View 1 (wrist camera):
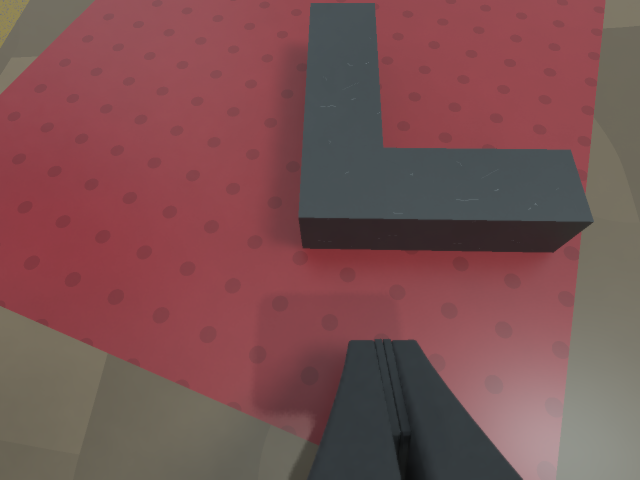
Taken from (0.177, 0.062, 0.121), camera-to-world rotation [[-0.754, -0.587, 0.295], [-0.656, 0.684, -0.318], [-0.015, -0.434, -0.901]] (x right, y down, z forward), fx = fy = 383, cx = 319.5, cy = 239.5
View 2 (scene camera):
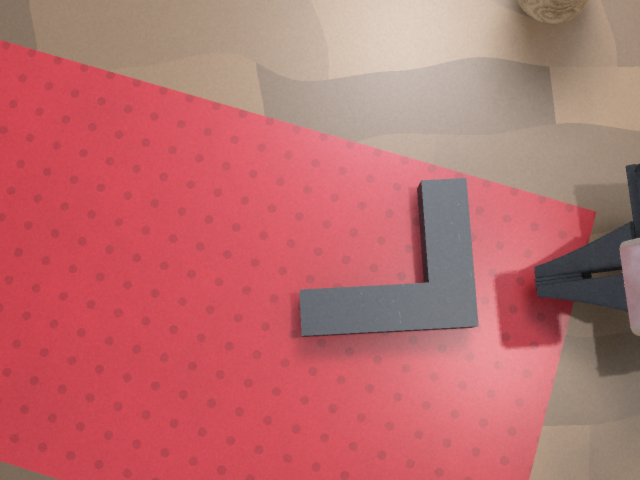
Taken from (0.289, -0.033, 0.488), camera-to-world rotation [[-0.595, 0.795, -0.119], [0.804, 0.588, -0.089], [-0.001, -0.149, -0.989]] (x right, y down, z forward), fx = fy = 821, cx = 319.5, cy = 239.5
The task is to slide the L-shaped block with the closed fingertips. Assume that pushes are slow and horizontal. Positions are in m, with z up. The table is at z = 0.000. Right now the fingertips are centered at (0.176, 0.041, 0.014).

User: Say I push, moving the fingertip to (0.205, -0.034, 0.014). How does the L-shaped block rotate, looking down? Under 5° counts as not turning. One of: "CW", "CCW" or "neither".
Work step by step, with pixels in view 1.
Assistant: The push goes from (380, 362) to (443, 138).
In view 1, it goes mostly up.
The center of mass is at (386, 145). Projected to the push's height, it's at (387, 140).
The push's line passes right of the center of mass.
Pushing up, right of the center of mass, turns it counterclockwise.
Answer: CCW

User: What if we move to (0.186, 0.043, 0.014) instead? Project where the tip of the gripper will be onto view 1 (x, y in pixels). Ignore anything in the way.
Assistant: (345, 342)
